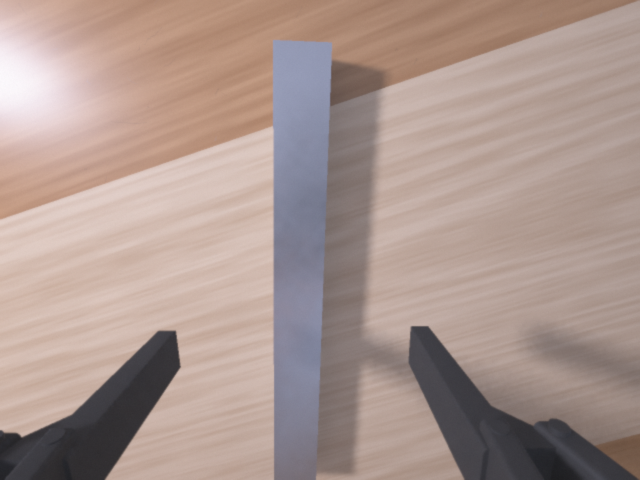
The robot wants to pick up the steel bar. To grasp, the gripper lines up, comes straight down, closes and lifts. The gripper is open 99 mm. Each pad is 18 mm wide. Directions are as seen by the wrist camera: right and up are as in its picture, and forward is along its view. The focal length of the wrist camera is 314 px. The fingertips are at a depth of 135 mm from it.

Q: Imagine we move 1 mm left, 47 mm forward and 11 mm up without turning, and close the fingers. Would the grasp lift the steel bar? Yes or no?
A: Yes

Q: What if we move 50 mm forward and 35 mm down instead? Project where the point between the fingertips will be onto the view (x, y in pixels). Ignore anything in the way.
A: (301, 378)

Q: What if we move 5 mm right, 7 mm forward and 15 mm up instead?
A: (306, 308)
